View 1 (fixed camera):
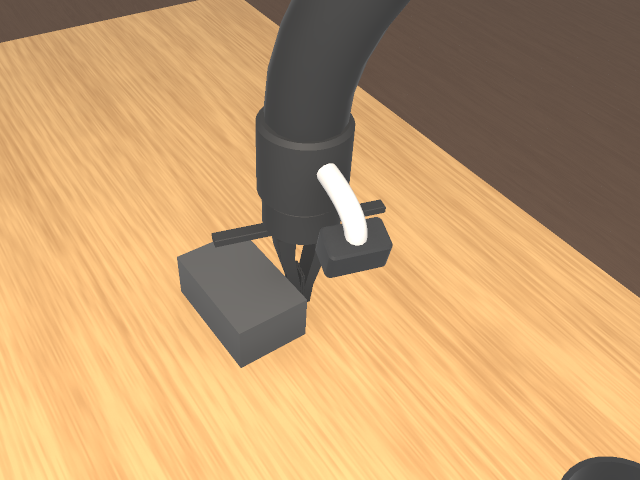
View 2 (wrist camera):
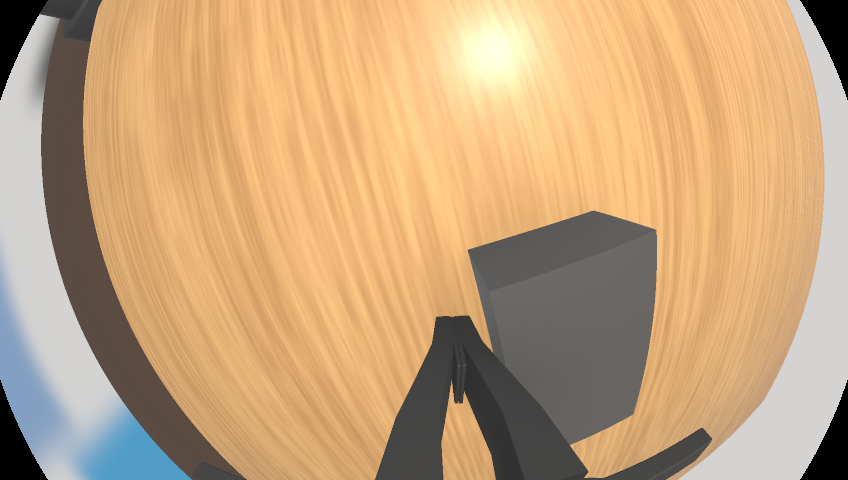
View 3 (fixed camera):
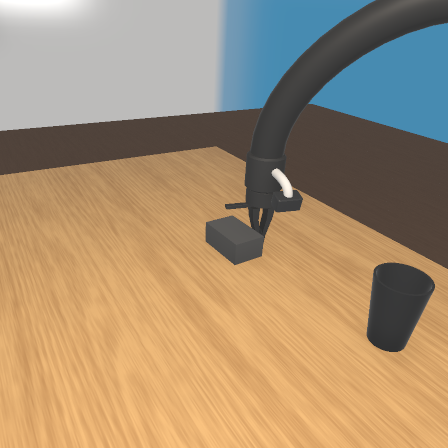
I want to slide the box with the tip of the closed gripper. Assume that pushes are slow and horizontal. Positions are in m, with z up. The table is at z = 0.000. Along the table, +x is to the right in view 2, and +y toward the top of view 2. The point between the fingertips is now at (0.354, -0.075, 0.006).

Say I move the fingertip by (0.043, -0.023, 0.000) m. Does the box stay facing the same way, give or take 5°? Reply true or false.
false
